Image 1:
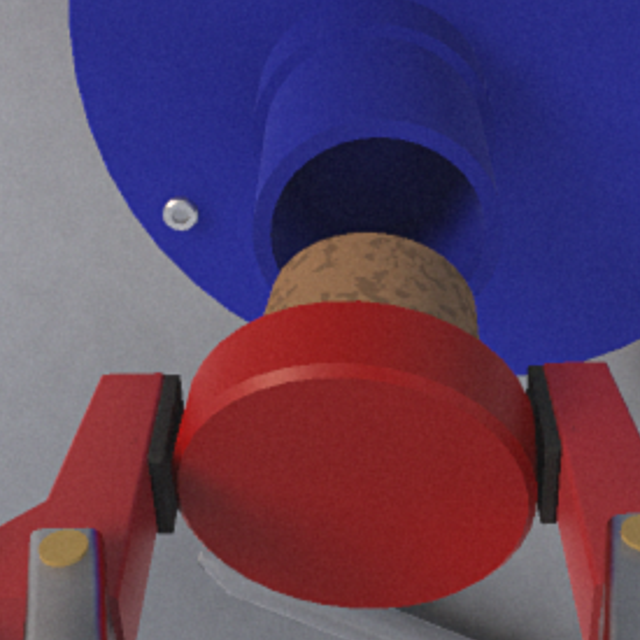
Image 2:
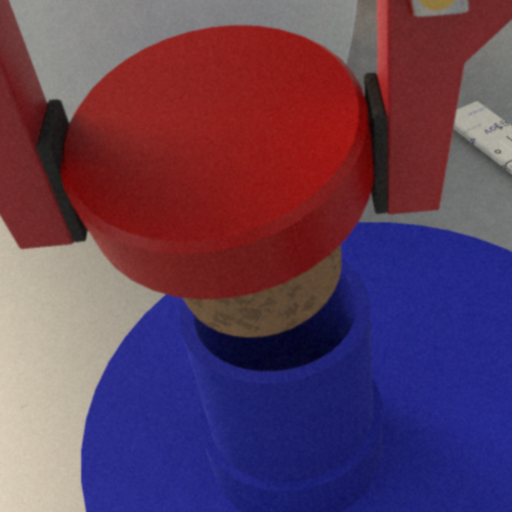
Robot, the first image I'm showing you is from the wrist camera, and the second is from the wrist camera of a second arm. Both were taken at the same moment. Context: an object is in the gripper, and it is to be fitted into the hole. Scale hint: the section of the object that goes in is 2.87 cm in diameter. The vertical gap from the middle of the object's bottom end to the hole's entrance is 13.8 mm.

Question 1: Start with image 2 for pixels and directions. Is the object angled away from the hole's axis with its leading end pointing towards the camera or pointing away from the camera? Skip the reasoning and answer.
Away

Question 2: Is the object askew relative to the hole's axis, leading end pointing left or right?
Right

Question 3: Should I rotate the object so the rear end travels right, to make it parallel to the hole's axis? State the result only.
Yes

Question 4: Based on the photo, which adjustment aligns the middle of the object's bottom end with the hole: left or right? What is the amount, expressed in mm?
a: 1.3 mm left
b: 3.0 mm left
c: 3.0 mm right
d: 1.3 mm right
d

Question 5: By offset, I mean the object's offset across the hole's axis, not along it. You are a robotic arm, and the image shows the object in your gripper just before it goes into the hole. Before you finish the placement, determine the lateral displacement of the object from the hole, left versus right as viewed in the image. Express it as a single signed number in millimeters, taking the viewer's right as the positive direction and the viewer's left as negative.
-1.3 mm

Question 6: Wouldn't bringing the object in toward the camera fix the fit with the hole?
No

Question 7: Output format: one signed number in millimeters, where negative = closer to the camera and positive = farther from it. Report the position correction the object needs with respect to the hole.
3.8
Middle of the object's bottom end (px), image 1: [372, 314]
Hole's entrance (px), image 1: [378, 236]
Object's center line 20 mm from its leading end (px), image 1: [359, 429]
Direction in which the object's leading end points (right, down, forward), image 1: [0.07, -0.65, 0.75]
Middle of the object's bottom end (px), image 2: [260, 267]
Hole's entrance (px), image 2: [275, 308]
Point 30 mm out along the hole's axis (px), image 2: [253, 169]
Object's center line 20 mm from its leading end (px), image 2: [231, 182]
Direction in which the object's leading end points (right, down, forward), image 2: [0.10, 0.51, 0.86]
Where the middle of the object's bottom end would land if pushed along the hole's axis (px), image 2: [270, 324]
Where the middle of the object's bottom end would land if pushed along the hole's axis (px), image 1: [370, 261]
